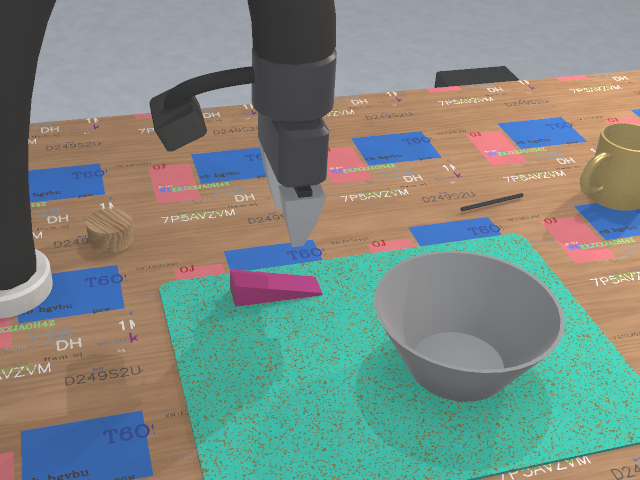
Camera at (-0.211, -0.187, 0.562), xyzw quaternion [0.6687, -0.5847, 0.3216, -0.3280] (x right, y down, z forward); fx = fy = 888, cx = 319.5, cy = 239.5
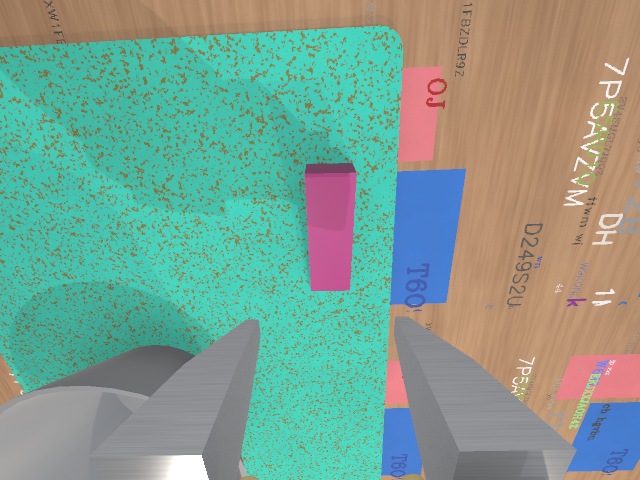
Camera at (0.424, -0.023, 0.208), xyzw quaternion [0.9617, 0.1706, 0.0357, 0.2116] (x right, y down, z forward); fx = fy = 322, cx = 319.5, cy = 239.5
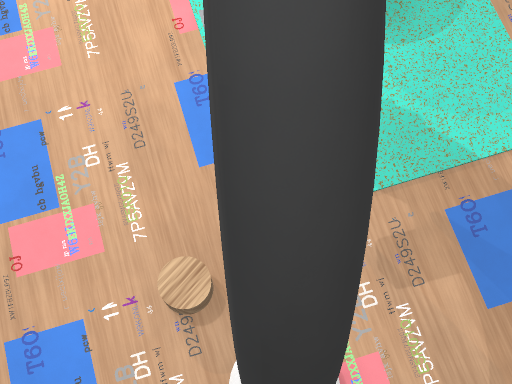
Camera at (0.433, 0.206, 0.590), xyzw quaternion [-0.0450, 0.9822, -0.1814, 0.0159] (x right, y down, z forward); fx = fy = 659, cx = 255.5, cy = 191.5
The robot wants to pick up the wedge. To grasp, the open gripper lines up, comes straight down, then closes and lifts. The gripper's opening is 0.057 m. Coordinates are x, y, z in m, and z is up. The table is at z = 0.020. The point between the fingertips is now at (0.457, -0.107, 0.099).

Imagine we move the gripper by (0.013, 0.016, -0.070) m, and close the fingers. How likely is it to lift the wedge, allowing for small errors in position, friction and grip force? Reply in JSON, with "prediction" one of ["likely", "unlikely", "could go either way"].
{"prediction": "could go either way"}

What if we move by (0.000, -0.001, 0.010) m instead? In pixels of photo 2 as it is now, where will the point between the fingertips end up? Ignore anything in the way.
(326, 345)

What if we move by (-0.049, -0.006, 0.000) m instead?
(209, 304)

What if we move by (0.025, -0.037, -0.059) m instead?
(341, 318)

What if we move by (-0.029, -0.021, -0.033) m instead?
(260, 298)

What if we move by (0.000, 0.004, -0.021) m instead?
(328, 291)

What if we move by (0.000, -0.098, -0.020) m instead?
(268, 426)

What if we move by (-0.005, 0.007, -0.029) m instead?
(321, 273)

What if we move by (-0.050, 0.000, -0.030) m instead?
(228, 257)
